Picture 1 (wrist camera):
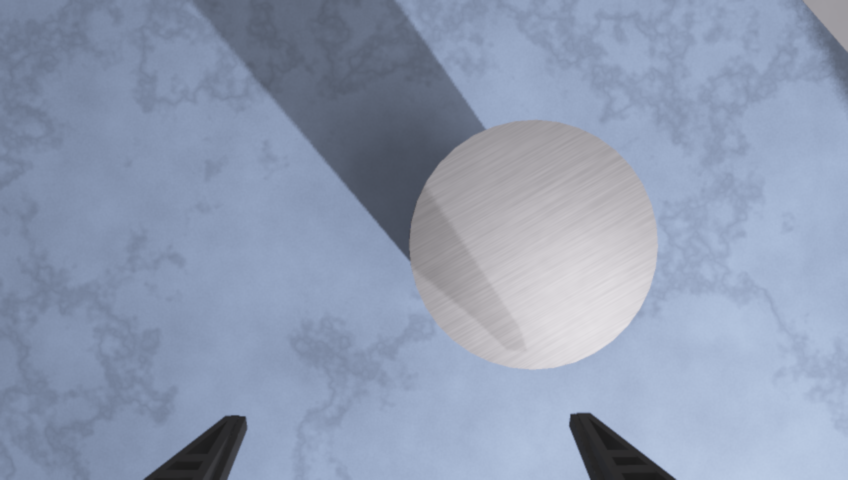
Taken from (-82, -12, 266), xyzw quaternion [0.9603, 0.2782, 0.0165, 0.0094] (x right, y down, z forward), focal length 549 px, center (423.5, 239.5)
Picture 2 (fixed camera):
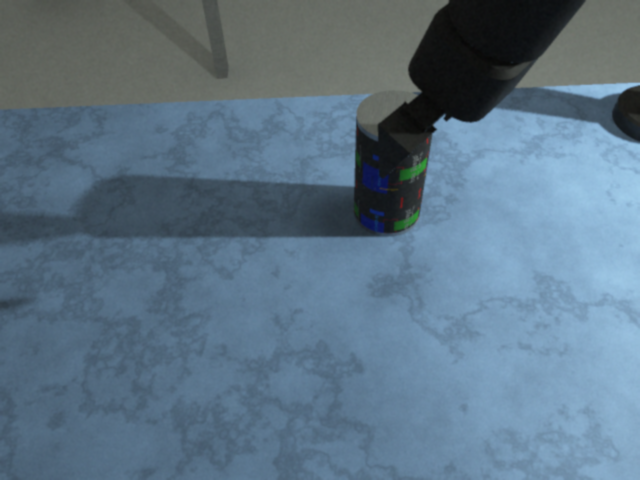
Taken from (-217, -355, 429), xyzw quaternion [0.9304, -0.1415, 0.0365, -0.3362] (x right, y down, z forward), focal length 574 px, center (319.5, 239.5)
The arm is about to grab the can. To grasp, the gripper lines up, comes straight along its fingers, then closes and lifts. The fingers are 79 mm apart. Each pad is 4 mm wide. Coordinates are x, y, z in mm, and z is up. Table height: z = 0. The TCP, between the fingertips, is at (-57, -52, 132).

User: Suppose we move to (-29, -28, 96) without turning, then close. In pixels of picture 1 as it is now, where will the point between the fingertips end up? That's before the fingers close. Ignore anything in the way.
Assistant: (524, 359)

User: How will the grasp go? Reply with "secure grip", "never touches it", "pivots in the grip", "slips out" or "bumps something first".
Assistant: never touches it
